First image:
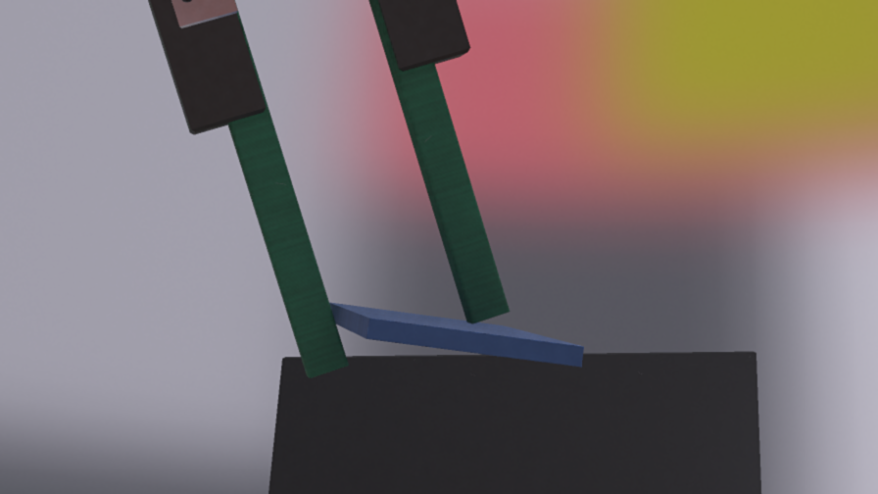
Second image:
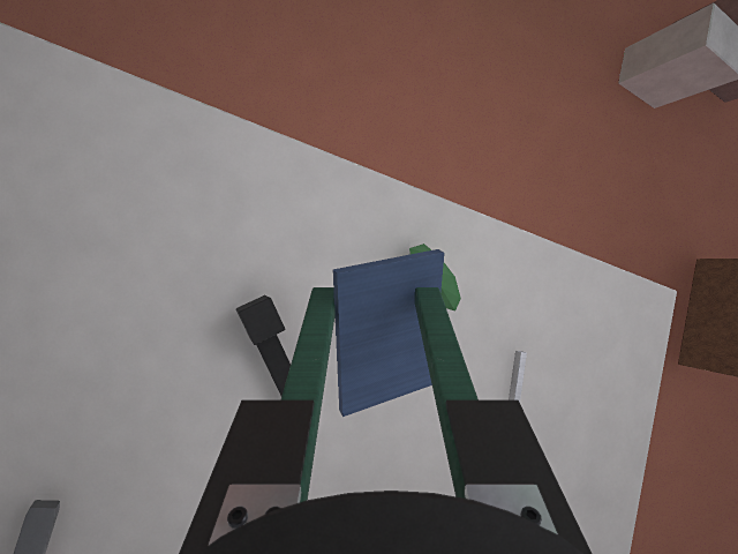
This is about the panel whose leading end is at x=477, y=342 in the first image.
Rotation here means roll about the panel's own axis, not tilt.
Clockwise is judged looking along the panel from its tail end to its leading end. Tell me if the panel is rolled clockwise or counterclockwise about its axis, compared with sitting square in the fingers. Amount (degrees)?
26 degrees counterclockwise
